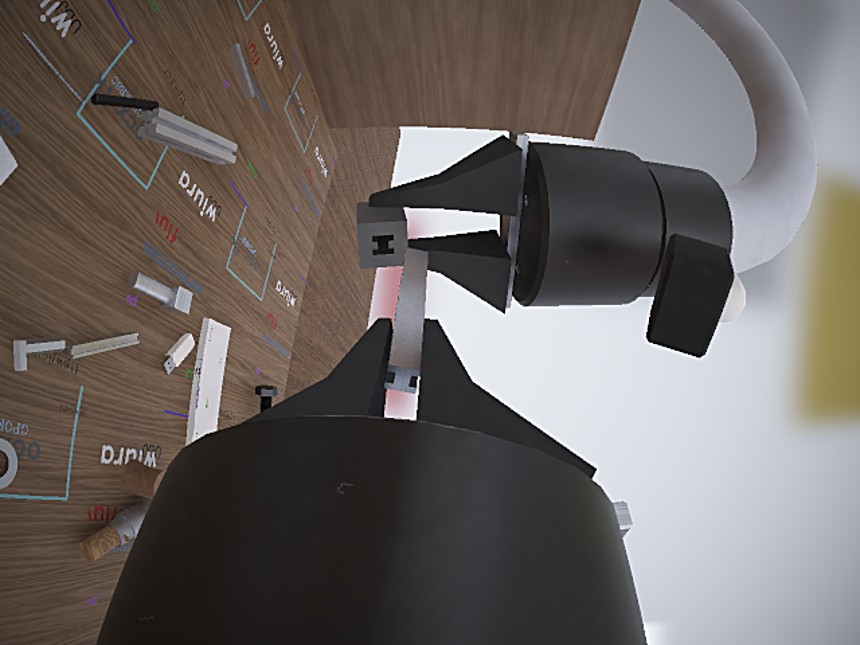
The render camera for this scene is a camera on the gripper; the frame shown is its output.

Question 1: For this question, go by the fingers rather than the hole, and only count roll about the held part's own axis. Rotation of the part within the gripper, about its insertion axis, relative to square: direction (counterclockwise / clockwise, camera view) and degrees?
clockwise, 12°

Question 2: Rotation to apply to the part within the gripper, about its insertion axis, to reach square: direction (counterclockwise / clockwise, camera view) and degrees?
counterclockwise, 12°

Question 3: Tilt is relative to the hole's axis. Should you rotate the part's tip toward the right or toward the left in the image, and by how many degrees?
Toward the left, 9°

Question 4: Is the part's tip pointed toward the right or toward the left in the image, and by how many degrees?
Toward the right, 9°

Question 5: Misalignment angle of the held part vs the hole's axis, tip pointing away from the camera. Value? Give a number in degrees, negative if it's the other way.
+1

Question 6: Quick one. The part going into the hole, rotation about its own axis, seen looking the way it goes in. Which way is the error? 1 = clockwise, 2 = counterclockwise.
1

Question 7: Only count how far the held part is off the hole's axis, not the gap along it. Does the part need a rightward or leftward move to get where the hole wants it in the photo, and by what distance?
Leftward, 11.8 mm

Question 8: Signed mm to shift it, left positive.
11.8 mm

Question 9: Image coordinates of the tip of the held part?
(415, 259)

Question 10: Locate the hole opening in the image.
(383, 245)

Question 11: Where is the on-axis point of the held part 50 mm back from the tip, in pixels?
(406, 336)

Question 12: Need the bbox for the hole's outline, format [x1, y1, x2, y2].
[372, 235, 393, 255]

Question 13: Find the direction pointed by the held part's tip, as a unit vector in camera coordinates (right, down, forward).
[0.02, -0.57, 0.82]

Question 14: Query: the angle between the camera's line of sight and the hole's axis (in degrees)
24°

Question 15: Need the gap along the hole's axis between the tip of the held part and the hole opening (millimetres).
15.8 mm

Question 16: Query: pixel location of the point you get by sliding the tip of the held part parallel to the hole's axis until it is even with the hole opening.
(411, 242)

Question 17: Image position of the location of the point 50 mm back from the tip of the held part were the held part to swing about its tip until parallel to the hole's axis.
(435, 335)

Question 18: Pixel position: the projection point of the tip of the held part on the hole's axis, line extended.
(385, 261)

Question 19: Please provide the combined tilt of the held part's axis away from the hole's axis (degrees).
10°
